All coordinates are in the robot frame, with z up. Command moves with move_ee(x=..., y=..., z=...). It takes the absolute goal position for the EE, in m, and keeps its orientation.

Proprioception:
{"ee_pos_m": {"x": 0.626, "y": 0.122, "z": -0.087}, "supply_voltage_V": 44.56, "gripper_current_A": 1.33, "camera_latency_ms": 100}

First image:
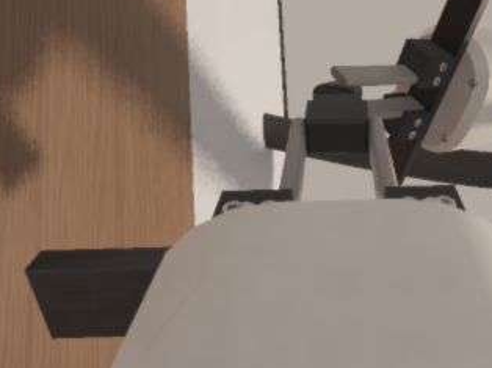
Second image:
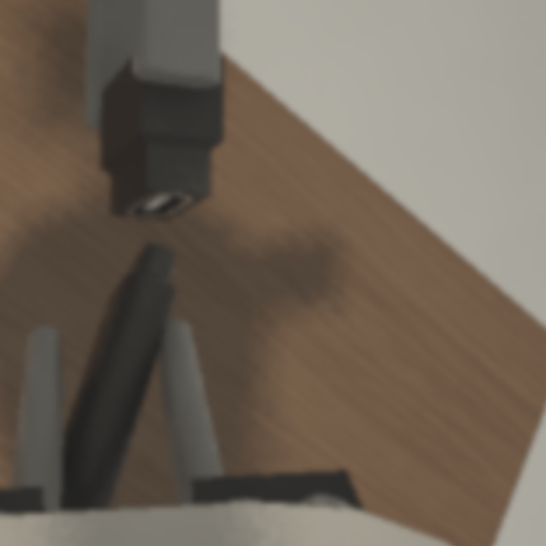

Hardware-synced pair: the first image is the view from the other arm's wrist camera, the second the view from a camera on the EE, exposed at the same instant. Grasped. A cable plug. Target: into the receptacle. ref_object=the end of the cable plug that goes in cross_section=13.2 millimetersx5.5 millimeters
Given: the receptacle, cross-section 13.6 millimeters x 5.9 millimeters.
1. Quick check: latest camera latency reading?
100 ms
